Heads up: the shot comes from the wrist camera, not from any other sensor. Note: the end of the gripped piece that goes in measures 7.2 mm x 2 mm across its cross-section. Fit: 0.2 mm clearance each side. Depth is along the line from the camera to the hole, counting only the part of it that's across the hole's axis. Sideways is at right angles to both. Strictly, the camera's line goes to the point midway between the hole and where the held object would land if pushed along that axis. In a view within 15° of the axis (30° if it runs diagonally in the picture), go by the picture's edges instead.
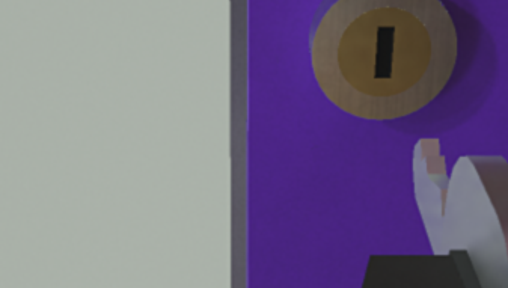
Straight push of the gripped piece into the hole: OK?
Yes. It's lined up and straight, so push it straight in.
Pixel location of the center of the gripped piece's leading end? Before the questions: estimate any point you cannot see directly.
[422, 155]
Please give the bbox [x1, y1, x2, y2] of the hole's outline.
[374, 26, 394, 78]
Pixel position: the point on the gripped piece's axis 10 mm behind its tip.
[438, 197]
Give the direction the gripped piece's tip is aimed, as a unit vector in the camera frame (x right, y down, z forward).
[-0.01, -0.47, 0.88]
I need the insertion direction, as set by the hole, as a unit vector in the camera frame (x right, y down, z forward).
[-0.01, -0.47, 0.88]
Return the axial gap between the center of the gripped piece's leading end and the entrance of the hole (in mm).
33.6
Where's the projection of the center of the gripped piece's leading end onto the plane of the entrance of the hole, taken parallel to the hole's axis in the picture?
[384, 52]
